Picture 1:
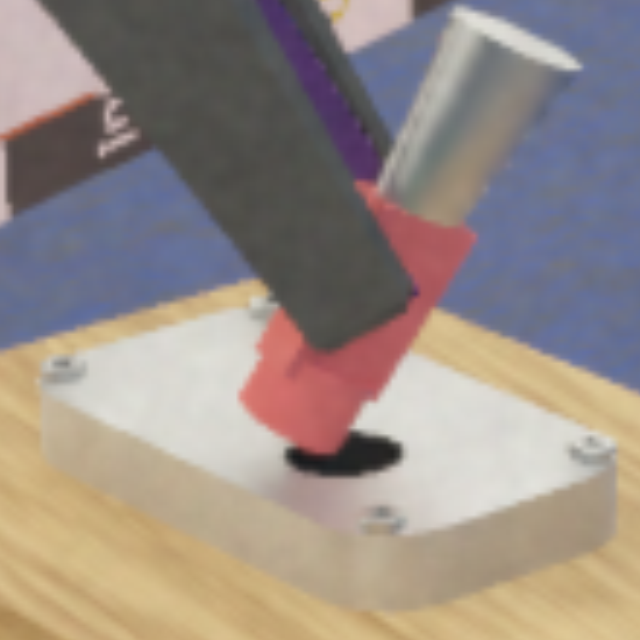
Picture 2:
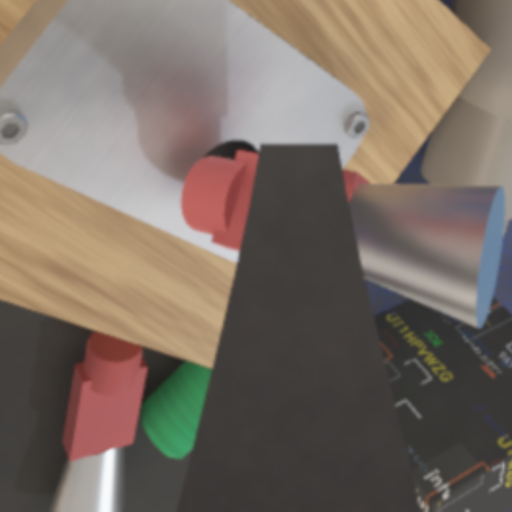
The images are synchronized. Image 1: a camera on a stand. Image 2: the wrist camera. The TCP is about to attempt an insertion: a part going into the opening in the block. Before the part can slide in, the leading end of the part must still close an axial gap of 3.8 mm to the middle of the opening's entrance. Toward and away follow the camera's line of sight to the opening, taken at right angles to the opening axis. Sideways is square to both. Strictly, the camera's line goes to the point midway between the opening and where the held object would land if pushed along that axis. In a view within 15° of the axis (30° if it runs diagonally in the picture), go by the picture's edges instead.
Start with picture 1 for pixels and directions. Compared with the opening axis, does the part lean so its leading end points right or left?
Left

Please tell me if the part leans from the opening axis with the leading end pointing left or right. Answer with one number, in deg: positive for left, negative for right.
+32

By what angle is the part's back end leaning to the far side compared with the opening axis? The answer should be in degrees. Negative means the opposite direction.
+5

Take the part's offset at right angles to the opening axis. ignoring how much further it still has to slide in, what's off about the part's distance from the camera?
it's too far
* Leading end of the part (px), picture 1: (286, 424)
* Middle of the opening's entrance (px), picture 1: (344, 454)
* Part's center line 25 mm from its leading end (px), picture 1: (384, 262)
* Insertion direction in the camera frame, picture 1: [-0.02, 0.93, 0.36]
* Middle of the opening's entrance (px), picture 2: (227, 173)
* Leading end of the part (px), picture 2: (202, 192)
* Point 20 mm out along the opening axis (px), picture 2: (274, 228)
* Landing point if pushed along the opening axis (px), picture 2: (194, 182)
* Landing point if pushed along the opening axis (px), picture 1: (287, 451)
